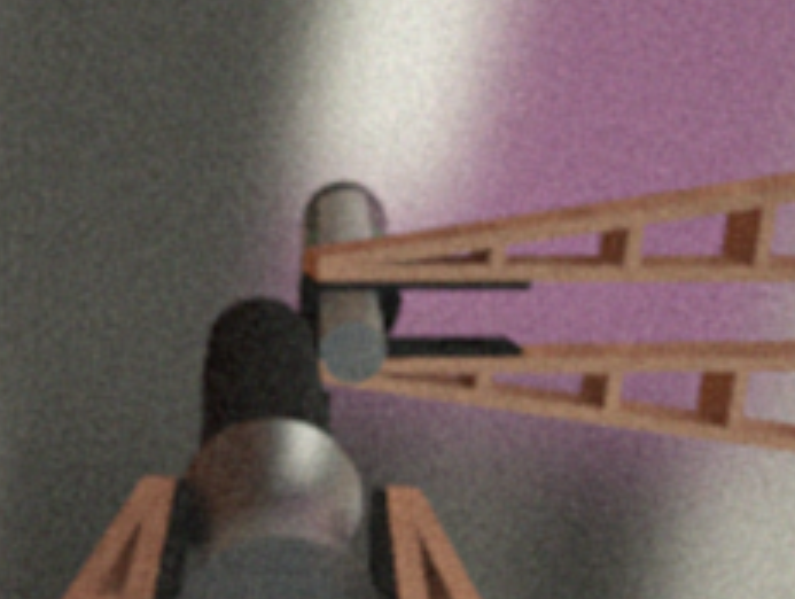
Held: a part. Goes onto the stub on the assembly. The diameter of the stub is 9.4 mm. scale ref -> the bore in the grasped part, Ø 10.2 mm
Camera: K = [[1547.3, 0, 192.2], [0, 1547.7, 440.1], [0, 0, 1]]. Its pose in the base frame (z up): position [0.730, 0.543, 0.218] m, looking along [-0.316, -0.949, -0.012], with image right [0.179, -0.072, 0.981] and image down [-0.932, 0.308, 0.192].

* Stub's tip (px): [353, 352]
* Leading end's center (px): [259, 346]
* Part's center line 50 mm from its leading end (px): [269, 492]
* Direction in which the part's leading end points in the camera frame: [0.02, -0.39, 0.92]
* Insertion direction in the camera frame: [0.08, -0.31, 0.95]
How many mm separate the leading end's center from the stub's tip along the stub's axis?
Hard to tell when looking along the axis: roughly 0 to 5 mm. A side view would settle it.
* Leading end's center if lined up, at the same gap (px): [353, 355]
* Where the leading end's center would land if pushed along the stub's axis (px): [259, 344]
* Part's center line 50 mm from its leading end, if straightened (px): [242, 455]
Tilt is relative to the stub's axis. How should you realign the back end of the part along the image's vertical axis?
Tilt it up
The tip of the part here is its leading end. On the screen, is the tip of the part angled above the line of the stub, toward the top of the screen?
Yes
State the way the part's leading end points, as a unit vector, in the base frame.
[0.08, -0.99, -0.07]
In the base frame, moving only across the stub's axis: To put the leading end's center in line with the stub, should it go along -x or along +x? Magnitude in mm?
+x, 1 mm
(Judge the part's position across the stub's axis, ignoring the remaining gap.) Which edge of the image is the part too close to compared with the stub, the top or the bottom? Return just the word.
top
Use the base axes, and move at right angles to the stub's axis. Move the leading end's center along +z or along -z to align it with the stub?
+z
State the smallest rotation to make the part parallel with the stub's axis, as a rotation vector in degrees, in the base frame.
[-5, 0, -5]
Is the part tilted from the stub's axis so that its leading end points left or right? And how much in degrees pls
Left, 4°
